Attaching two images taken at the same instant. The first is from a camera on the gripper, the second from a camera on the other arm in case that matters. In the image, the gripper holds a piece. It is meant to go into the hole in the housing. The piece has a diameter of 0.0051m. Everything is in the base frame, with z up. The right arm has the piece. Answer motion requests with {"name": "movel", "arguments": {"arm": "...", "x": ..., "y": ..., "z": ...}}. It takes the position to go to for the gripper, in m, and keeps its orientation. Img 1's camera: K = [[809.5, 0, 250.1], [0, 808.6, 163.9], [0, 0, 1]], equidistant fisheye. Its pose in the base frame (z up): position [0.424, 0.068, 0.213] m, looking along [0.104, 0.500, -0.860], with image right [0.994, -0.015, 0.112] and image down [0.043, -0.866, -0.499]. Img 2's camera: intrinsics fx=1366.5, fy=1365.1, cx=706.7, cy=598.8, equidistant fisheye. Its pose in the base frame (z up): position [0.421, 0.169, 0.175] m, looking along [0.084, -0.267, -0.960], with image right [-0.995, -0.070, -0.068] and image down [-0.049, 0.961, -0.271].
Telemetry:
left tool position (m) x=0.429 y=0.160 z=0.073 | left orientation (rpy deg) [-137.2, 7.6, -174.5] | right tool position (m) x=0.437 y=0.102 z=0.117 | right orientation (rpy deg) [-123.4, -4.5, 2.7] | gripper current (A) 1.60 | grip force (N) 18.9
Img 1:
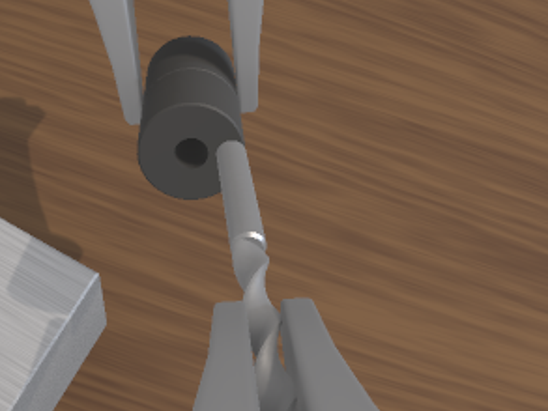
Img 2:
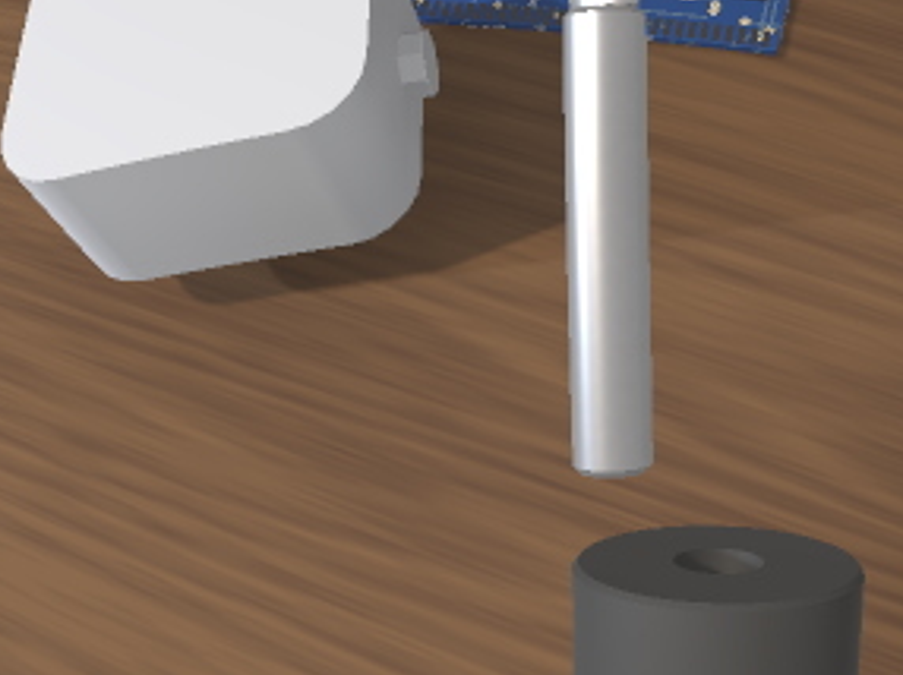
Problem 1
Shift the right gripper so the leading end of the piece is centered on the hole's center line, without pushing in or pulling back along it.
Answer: {"name": "movel", "arguments": {"arm": "right", "x": 0.430, "y": 0.100, "z": 0.114}}

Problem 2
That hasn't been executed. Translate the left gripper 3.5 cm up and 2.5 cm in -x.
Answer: {"name": "movel", "arguments": {"arm": "left", "x": 0.404, "y": 0.160, "z": 0.108}}
